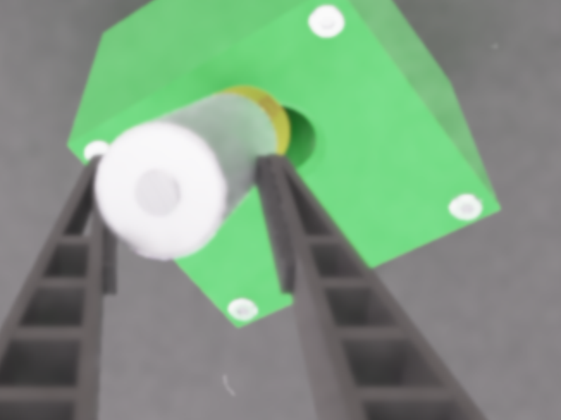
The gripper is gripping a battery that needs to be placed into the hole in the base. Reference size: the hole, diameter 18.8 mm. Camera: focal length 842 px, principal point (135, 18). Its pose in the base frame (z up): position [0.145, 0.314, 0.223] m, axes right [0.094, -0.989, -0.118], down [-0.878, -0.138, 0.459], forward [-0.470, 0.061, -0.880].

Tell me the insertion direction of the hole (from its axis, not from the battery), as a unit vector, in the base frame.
[0.00, 0.00, -1.00]

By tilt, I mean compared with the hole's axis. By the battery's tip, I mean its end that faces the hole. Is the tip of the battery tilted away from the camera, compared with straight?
Yes

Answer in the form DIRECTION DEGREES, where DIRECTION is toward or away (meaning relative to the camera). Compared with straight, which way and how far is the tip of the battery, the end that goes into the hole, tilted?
away 27

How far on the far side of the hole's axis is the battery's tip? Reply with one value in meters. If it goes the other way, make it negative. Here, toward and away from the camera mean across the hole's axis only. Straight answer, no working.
-0.0097

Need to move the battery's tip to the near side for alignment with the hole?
No

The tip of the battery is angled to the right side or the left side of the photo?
It is angled to the right side.

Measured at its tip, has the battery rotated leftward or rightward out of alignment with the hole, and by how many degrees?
Rightward, 9°

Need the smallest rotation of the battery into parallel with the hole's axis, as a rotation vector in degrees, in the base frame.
[14, -25, 0]

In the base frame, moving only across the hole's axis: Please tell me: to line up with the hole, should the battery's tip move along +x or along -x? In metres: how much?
0.0085 m -x

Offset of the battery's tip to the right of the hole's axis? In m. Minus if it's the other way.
-0.0061

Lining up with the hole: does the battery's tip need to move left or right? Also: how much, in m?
0.0061 m right

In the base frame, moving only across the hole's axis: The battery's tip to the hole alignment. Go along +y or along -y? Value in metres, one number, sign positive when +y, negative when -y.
-0.0077

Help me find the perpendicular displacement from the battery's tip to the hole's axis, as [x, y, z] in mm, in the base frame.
[-8.5, -7.7, 0.0]

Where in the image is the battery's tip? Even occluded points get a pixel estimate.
(245, 129)

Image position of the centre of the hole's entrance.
(274, 144)

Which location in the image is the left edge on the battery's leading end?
(202, 128)

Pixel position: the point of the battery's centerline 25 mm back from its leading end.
(220, 147)

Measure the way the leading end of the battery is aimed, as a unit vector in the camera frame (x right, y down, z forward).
[0.30, 0.00, 0.95]

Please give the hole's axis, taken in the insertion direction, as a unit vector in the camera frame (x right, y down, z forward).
[0.12, -0.46, 0.88]

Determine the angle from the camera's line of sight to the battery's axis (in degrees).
13

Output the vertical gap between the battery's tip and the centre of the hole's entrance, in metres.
0.0081

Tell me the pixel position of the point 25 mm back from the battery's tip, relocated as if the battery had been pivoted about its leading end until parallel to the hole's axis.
(244, 208)

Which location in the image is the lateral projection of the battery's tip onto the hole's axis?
(275, 167)

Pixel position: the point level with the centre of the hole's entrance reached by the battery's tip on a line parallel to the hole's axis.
(245, 108)

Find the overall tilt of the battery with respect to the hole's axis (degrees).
29
